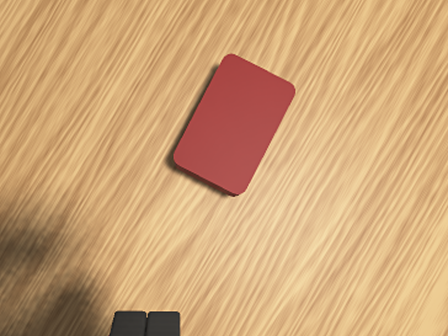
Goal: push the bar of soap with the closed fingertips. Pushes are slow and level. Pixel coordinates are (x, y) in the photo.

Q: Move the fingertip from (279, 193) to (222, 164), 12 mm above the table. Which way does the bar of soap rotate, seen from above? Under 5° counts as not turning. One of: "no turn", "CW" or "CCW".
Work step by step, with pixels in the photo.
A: In the photo, it goes mostly left.
The center of mass is at (232, 127).
The push's line passes below the center of mass.
Pushing left, below the center of mass, turns it clockwise.
Answer: CW
